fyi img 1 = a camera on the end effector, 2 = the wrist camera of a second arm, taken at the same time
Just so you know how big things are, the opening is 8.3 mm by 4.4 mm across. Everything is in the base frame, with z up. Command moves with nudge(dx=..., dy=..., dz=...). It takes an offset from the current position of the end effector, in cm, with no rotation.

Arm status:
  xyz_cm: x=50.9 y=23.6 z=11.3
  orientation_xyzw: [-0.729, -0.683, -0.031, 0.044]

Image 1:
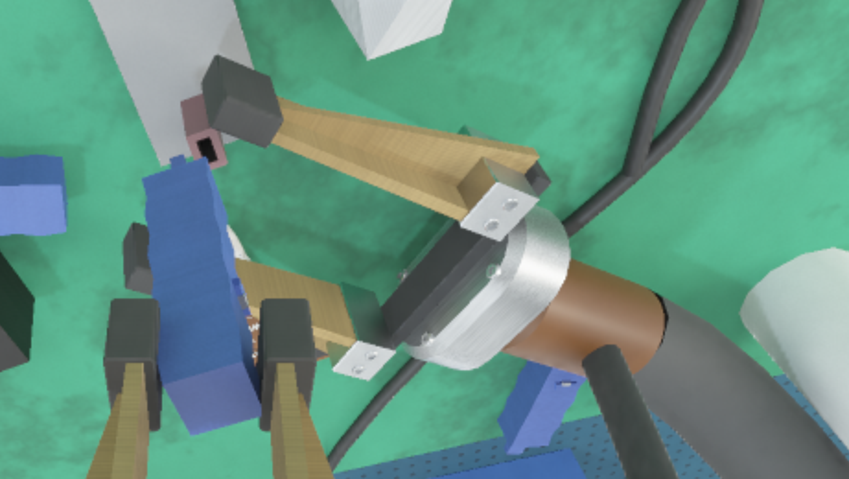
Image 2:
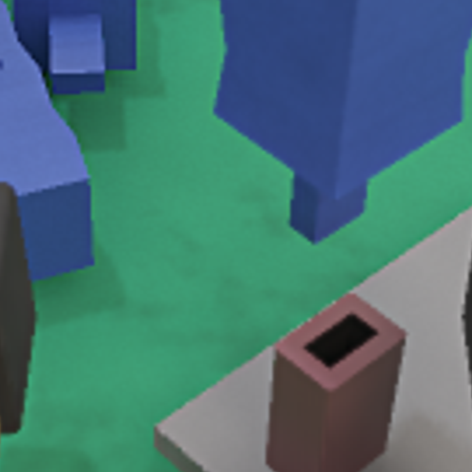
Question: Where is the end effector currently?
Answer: x=50.9 y=23.6 z=11.3

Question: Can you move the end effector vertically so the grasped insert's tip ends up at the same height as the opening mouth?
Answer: nudge(dx=0.0, dy=0.0, dz=-1.1)
